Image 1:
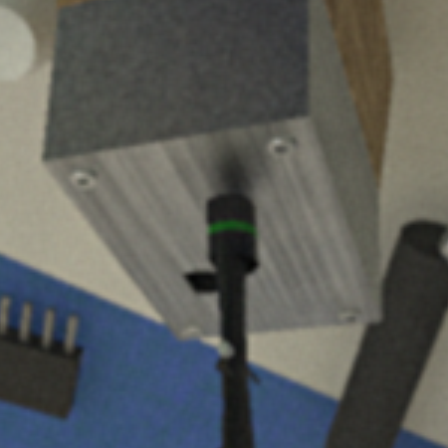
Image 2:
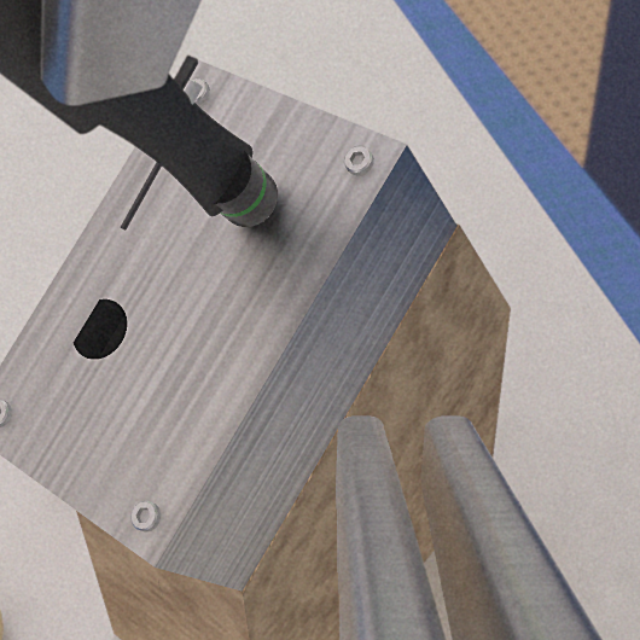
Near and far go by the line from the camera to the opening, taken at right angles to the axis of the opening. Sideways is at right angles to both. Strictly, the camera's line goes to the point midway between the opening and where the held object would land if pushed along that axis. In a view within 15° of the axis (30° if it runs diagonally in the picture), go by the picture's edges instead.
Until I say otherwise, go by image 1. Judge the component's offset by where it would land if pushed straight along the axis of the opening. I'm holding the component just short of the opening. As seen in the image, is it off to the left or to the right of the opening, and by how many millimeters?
To the right, 4.0 mm
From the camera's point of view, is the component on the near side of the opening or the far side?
The near side.
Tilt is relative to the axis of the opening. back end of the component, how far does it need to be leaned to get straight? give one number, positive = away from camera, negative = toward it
-2°
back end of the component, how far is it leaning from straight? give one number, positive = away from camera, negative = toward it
+2°
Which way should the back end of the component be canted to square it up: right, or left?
It should be canted left.
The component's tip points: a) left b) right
a
